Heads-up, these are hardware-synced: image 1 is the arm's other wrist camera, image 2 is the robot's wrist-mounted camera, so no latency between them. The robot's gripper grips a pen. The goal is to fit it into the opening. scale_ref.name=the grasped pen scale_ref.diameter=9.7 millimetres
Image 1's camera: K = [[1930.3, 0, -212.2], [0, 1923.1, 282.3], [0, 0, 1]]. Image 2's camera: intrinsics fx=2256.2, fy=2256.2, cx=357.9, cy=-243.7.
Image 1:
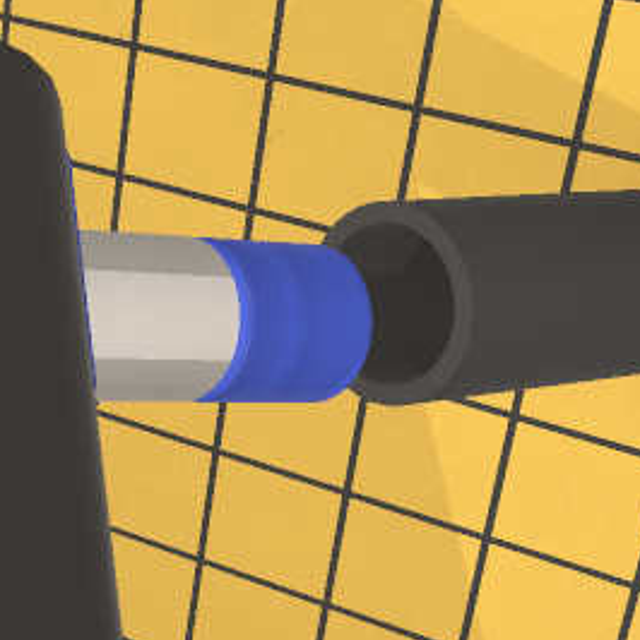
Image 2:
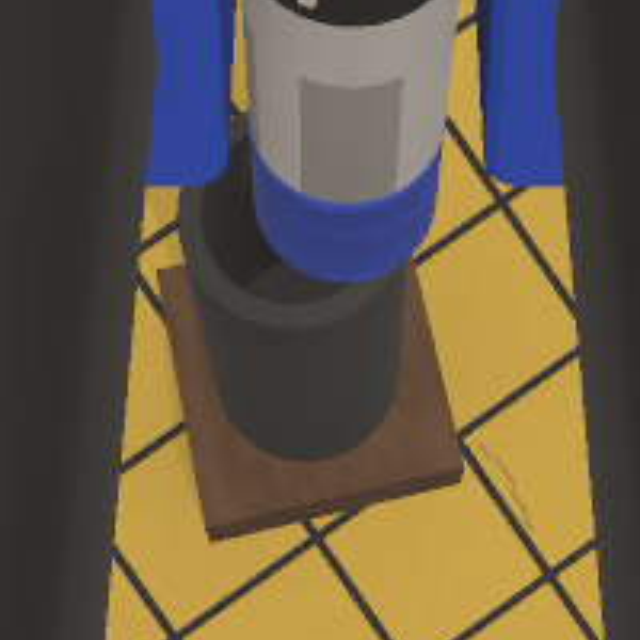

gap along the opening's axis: 10.6 mm
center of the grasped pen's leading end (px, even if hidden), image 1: [323, 323]
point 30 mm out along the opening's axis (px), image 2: [277, 21]
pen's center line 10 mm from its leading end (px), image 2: [347, 123]
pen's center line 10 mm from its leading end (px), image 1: [199, 319]
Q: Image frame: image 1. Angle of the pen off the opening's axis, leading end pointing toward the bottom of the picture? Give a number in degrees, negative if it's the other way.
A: 5
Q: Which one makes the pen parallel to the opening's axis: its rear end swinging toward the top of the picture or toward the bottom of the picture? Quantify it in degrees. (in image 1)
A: down, 5 degrees
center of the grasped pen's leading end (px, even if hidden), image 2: [345, 202]
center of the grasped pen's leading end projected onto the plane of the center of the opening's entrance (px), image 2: [346, 256]
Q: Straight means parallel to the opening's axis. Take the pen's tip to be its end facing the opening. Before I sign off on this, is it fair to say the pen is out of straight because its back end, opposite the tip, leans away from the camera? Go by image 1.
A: Yes
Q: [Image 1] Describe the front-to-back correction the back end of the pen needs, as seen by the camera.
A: Leaning toward the camera
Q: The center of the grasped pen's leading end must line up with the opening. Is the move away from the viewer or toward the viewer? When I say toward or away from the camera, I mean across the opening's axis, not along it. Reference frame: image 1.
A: away
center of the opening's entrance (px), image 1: [386, 303]
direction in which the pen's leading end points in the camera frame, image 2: [-0.01, 0.56, 0.83]
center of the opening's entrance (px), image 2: [293, 211]
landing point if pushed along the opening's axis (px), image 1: [436, 313]
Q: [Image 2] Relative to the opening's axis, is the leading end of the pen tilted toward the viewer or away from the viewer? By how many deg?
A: toward, 6 degrees
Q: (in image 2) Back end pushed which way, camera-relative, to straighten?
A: Toward the camera.
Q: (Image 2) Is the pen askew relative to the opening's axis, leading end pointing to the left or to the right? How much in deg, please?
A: left, 1 degree
